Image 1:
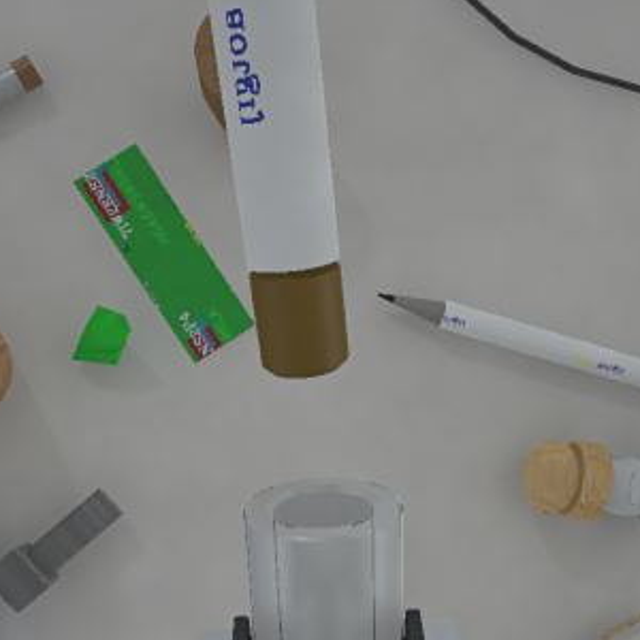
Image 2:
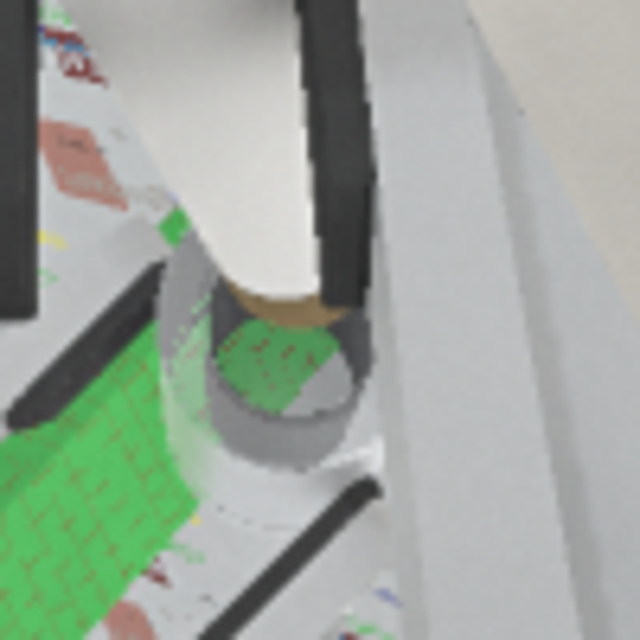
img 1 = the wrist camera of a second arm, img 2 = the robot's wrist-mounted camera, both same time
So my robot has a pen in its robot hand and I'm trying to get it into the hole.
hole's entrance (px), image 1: (322, 504)
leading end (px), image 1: (306, 366)
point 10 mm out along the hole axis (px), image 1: (320, 430)
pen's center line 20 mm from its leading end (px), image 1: (285, 196)
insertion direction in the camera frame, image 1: [0.03, 0.94, 0.34]
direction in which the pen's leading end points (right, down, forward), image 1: [0.11, 0.90, 0.43]
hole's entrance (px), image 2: (294, 320)
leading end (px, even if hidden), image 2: (300, 248)
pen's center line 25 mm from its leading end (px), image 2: (264, 167)
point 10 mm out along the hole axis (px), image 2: (299, 295)
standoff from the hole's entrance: 18.0 mm
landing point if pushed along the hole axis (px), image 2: (291, 296)
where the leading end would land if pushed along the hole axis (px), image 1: (312, 502)

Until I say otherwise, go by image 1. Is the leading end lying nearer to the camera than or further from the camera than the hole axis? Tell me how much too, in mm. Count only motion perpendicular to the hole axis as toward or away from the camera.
further, 1.0 mm

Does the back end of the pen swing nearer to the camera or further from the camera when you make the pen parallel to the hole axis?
further

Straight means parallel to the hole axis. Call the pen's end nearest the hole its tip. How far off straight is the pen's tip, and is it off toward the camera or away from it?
5°, away from the camera
